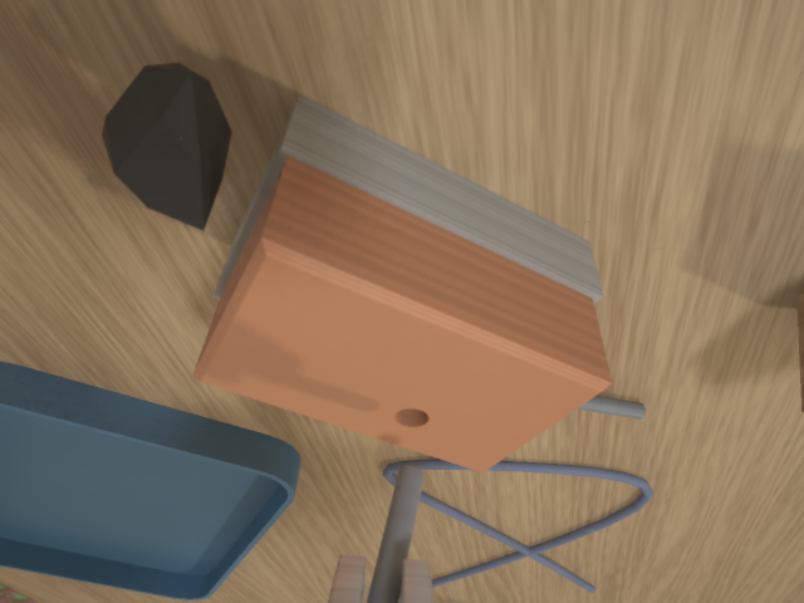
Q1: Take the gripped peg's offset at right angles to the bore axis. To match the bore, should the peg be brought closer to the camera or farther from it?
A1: Closer
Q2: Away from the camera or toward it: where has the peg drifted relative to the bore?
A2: Away from it
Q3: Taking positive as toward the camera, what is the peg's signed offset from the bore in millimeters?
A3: -0.8 mm
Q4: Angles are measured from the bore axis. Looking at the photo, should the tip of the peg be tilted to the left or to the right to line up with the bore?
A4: To the left.
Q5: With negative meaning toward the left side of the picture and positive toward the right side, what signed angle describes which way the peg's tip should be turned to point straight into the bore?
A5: -9°
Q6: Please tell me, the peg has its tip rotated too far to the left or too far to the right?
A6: Too far to the right.
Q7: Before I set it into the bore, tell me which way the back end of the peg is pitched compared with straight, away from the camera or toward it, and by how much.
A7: Toward the camera by 4°
